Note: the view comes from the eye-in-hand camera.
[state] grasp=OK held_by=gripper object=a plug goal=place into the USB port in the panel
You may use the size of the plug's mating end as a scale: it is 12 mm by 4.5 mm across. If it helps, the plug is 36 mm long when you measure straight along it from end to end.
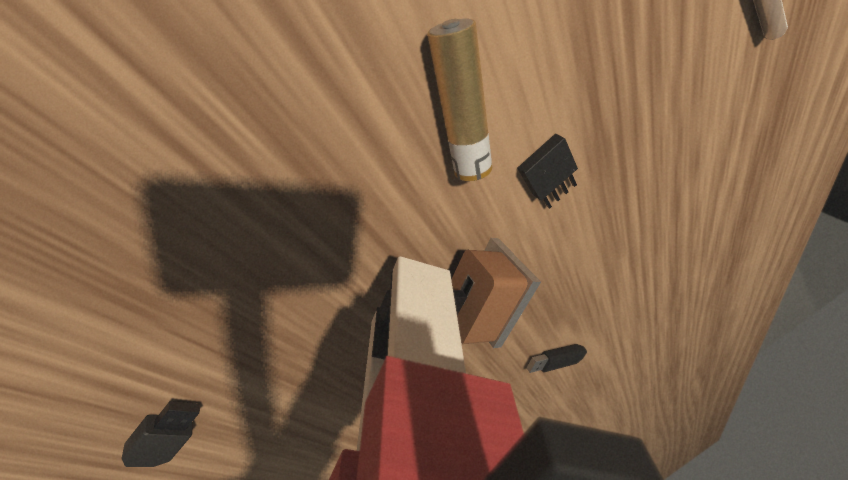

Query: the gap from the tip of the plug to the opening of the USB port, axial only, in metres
0.001
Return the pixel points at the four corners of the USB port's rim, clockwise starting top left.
(468, 275), (473, 282), (462, 304), (457, 297)
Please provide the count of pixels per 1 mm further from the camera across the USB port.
1.4
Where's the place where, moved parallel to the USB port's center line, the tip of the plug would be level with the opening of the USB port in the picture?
(461, 303)
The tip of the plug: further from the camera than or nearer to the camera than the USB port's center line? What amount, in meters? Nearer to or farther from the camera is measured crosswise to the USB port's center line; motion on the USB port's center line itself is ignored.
0.003 m further
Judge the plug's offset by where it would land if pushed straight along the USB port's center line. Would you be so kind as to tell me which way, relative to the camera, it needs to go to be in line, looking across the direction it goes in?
Toward the camera
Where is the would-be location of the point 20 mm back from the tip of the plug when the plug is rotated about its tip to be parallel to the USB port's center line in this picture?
(420, 304)
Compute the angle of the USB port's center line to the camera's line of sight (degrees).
52
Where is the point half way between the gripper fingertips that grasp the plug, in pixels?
(409, 296)
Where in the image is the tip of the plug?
(459, 303)
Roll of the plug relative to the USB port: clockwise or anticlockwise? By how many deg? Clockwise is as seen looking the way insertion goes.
3° clockwise
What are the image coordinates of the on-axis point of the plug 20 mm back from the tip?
(420, 304)
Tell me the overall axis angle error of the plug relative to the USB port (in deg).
0
